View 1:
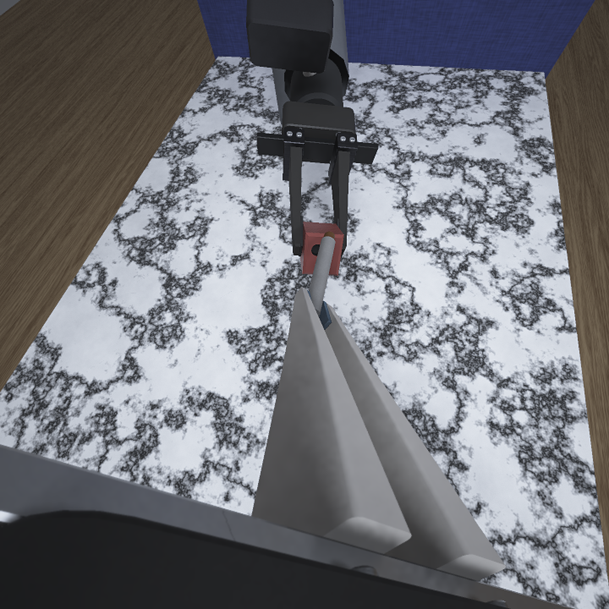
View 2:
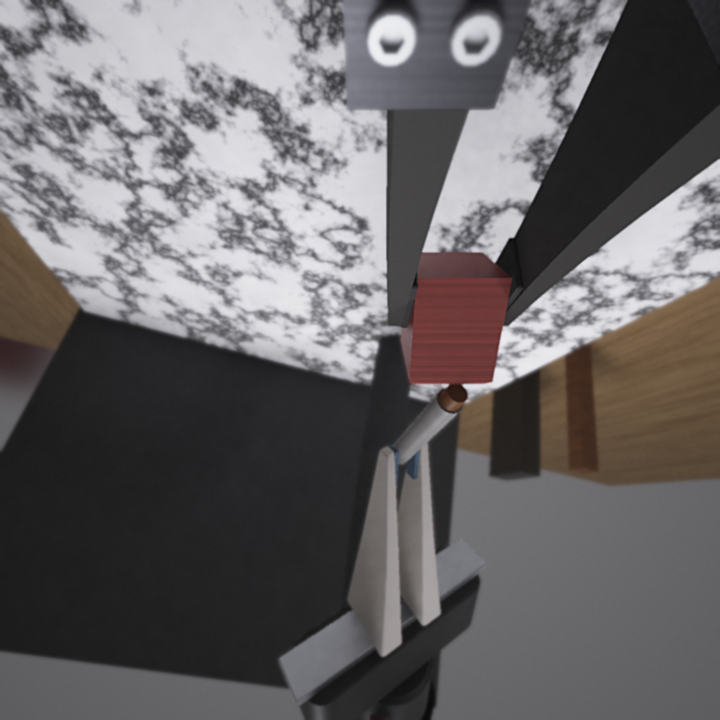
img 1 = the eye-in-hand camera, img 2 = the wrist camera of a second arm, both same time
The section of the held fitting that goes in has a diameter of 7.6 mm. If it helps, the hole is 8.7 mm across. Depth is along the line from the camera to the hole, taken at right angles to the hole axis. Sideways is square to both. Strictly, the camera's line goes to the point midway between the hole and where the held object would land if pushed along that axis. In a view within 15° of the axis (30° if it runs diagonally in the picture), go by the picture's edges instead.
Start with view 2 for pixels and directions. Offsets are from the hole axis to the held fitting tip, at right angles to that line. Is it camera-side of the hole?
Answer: Yes.
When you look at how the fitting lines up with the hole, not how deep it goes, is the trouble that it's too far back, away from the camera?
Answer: No
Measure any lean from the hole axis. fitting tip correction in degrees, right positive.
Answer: -20
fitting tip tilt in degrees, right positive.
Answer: 20
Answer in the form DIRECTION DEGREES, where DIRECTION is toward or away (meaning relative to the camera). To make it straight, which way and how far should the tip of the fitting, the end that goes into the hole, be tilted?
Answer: away 26
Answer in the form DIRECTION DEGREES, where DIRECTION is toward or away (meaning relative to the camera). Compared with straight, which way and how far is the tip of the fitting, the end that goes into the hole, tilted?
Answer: toward 26
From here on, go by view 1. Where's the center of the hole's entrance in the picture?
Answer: (317, 250)
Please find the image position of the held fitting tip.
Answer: (329, 235)
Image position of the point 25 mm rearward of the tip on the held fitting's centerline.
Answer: (323, 262)
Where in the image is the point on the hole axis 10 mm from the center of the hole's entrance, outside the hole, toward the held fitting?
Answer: (319, 254)
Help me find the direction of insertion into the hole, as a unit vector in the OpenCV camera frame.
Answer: [-0.07, -0.48, 0.88]
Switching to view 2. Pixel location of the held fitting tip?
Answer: (457, 392)
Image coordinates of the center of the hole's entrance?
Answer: (431, 369)
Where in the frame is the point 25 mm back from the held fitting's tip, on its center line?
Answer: (429, 422)
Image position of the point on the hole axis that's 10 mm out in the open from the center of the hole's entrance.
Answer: (429, 393)
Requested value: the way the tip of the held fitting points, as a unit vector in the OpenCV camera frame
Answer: [0.23, -0.53, -0.82]
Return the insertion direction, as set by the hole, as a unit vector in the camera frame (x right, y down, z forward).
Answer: [0.00, -0.88, -0.47]
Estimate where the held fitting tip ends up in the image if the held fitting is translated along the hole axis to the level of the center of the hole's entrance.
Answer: (458, 387)
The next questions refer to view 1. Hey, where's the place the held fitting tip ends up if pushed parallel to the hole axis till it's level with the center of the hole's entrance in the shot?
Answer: (329, 234)
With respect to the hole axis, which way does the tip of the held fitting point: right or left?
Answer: right
